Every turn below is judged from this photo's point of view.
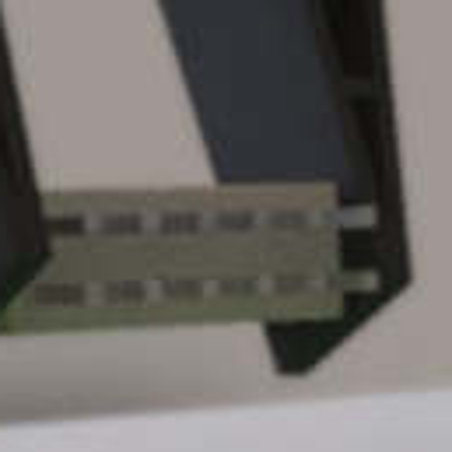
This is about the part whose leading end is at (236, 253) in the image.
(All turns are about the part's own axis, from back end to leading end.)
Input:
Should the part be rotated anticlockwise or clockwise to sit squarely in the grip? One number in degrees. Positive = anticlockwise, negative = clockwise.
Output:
-5
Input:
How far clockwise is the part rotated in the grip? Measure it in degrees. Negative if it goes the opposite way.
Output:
-5
